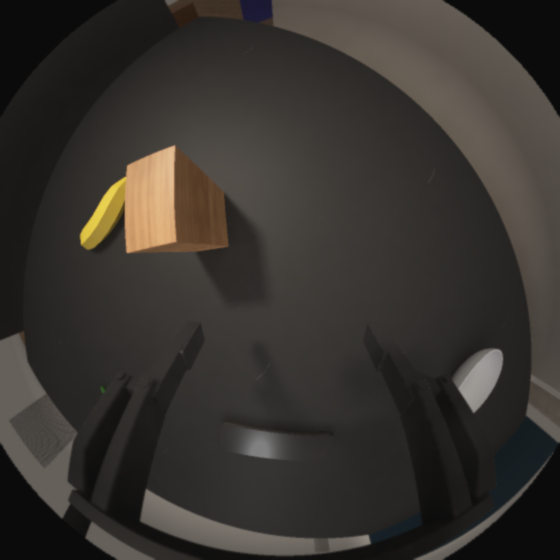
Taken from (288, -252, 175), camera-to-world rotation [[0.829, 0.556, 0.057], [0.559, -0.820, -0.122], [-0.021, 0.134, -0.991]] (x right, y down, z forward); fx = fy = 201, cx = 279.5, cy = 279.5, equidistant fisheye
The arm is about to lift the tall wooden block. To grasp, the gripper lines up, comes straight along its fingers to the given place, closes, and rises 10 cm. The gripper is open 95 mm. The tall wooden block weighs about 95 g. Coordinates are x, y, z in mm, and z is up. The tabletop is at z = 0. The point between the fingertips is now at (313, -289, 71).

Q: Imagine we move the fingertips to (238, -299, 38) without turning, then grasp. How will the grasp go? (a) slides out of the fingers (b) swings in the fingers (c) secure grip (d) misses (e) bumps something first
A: d

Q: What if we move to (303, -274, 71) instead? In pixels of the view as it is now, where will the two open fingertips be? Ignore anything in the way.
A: (200, 301) and (368, 302)

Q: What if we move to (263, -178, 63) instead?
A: (240, 135) and (385, 145)
